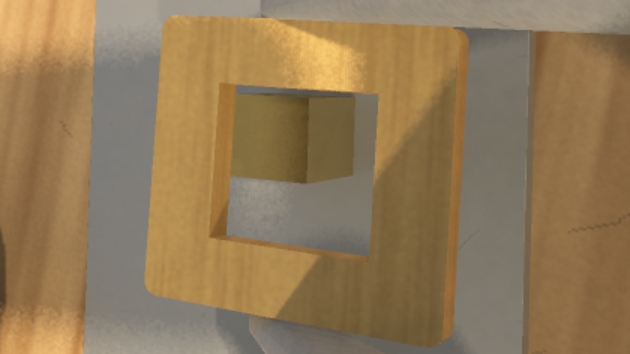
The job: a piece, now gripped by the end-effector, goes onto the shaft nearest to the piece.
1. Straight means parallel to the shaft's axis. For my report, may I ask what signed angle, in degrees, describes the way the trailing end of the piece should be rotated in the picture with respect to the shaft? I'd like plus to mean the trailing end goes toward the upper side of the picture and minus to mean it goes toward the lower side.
-2.3°
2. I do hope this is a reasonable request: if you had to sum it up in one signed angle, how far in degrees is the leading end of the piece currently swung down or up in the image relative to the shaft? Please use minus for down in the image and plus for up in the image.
-2.3°
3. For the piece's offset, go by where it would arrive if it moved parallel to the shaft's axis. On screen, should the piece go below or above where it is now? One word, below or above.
above
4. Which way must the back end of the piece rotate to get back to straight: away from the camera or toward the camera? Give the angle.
Away from the camera, 3.1°
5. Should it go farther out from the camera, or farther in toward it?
Farther out from the camera, 10.9 mm.
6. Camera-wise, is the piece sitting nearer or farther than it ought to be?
nearer
